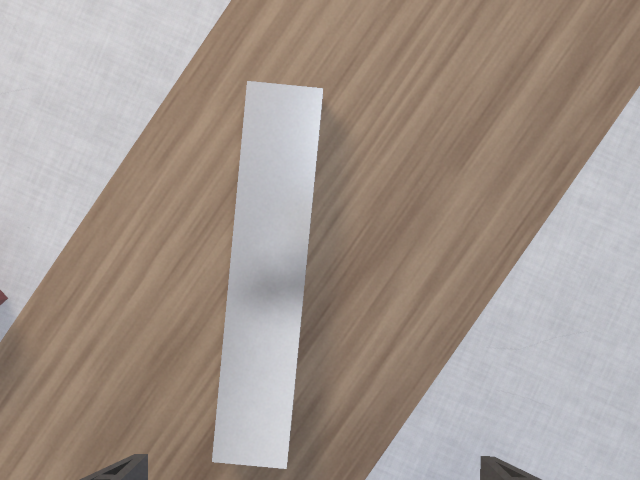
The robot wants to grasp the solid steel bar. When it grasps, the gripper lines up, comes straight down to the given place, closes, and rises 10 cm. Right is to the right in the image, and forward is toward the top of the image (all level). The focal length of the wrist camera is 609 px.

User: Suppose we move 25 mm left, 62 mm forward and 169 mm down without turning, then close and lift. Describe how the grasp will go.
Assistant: It swings in the fingers, since they grip too far from its center of mass.
